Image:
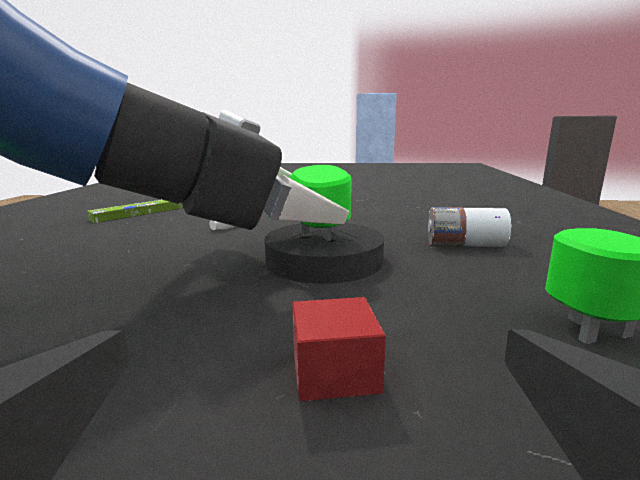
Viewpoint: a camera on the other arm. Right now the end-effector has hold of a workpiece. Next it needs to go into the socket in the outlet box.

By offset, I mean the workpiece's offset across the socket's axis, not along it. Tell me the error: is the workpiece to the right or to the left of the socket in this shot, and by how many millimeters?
To the left, 1.2 millimeters
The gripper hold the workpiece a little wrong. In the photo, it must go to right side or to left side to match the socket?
Right side
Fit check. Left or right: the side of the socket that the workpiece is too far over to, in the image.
Left
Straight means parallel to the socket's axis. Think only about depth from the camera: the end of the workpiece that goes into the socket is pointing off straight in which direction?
Away from the camera
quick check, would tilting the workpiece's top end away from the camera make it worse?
no
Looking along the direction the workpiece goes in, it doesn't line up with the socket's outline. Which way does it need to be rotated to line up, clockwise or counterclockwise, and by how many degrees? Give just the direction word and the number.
counterclockwise 10
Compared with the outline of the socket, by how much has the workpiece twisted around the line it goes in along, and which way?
Clockwise, 10°.
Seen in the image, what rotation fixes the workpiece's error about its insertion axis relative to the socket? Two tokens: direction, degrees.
anticlockwise 10
